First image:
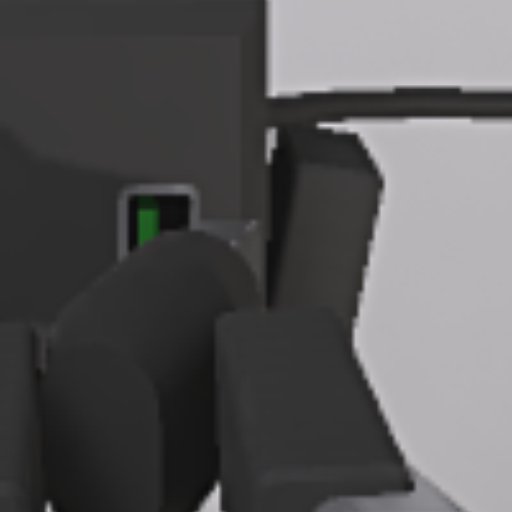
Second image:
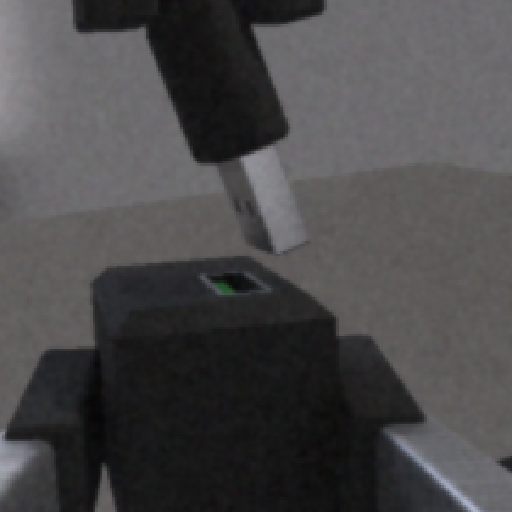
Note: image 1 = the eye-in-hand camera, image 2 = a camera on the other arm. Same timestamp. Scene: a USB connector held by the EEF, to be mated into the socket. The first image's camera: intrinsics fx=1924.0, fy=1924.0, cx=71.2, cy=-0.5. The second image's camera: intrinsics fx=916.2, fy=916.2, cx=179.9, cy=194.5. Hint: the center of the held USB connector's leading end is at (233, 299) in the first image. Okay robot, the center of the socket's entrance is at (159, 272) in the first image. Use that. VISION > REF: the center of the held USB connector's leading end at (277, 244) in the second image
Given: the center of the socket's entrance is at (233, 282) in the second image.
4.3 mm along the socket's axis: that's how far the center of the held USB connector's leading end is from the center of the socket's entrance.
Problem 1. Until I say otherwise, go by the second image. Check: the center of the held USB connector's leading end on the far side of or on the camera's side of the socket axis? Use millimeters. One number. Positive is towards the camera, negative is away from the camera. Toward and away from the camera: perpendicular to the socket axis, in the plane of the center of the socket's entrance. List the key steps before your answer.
The second image: tip at (277, 244), socket at (233, 282)
The first image: tip at (233, 299), socket at (159, 272)
Let g be the gap along the axis, d the offset away from the second image's camera, and s the offset to the right in the second image
s ≈ 5.4 mm
In the second image it looks 4.3 mm out along the axis: 0.98 g + 0.19 d = 4.3
In the first image it looks 2.8 mm out along the axis: 0.27 g - 0.89 d + 0.38 s = 2.8
Solving: g = 4.3 mm, d = 0.5 mm
So: -0.5

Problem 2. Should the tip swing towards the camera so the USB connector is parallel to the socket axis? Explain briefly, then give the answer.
If it were straight, the USB connector would be seen about 81° from end-on
It's seen about 78° from end-on
Its rear end leans 81 - 78 = 3° towards the camera, so its tip points away from the camera
So: Yes
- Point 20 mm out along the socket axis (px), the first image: (172, 353)
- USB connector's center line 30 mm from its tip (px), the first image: (118, 424)
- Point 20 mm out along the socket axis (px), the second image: (224, 113)
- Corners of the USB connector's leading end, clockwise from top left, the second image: (246, 246), (279, 232), (312, 241), (276, 257)
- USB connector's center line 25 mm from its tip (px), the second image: (201, 43)
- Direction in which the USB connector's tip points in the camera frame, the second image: [0.36, 0.92, 0.12]
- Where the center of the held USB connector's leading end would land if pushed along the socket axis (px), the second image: (279, 280)
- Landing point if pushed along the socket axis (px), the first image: (228, 283)

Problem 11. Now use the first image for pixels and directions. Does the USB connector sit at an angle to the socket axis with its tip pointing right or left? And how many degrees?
Right, 17 degrees
